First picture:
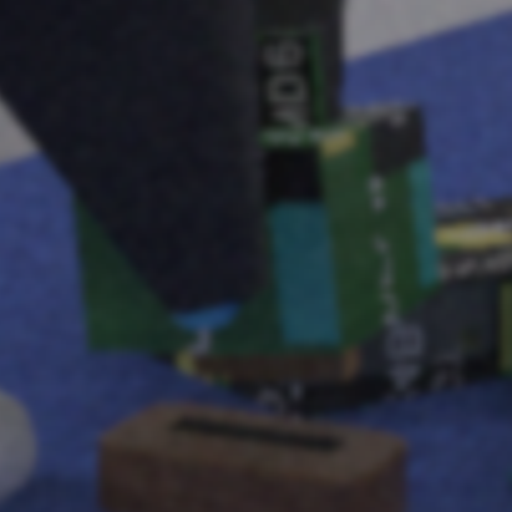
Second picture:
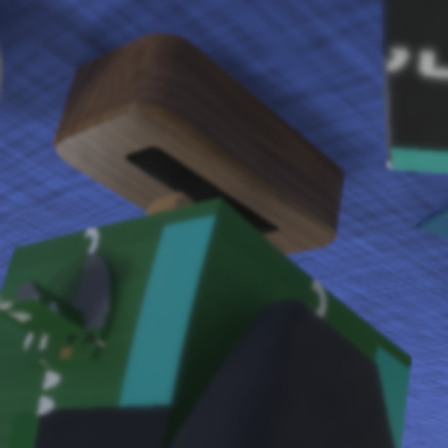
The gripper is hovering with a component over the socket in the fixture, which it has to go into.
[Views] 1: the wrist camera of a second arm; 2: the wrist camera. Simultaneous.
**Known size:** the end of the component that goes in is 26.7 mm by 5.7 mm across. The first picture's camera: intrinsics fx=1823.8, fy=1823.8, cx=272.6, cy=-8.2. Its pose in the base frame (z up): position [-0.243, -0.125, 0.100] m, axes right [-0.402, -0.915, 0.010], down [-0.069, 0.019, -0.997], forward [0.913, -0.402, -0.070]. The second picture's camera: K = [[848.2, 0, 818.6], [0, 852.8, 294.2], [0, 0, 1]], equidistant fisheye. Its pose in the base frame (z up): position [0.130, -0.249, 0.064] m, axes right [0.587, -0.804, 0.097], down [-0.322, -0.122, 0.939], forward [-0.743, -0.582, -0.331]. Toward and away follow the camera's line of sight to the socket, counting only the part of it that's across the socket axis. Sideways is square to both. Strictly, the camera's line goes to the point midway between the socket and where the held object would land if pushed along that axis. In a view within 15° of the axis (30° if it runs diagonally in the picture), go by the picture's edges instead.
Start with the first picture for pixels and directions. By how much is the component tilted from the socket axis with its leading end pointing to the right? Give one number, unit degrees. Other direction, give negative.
+6.6

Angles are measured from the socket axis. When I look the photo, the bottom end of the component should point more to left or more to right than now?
left

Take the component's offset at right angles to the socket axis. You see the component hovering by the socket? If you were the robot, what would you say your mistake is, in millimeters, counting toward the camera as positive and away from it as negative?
-4.9 mm

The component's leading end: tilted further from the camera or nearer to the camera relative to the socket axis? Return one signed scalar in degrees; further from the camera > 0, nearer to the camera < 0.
-1.4

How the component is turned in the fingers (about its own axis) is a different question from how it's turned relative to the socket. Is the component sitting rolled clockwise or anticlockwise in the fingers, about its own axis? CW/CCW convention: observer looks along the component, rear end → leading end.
clockwise

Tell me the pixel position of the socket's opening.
(255, 434)

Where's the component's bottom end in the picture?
(276, 375)

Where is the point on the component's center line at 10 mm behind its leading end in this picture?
(269, 312)

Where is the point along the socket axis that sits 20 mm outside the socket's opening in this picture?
(257, 307)

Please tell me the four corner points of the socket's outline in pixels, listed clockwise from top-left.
(167, 427), (186, 416), (345, 440), (329, 452)

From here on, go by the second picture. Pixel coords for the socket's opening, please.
(205, 195)

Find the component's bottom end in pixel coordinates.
(226, 244)

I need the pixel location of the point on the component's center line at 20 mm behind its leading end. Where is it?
(193, 385)

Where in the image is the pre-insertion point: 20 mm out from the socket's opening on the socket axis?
(182, 333)

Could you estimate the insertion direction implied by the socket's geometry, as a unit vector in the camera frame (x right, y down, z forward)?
[-0.10, -0.94, 0.33]

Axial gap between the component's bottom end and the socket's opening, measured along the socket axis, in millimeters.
8.0 mm

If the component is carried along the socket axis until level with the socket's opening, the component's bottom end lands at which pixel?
(236, 190)

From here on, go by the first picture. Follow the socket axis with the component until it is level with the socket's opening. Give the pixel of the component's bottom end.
(275, 424)
